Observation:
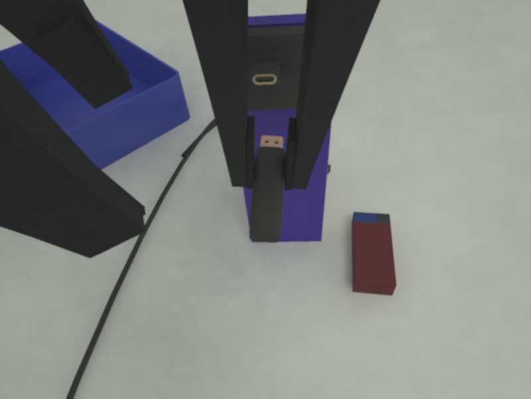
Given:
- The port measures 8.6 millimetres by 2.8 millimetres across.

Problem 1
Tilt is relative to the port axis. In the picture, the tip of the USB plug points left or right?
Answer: right
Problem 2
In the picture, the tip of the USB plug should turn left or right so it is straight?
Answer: left
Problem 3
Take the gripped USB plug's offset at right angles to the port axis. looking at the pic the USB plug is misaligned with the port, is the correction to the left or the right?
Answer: to the left
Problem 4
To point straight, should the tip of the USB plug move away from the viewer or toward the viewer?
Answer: away
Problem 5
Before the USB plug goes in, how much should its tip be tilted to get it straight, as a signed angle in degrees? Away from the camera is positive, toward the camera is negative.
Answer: +8°
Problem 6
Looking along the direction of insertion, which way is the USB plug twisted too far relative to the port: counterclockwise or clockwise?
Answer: clockwise
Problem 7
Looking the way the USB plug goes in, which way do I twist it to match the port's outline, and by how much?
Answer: Counterclockwise, 5°
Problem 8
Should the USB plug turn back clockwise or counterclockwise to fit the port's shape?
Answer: counterclockwise
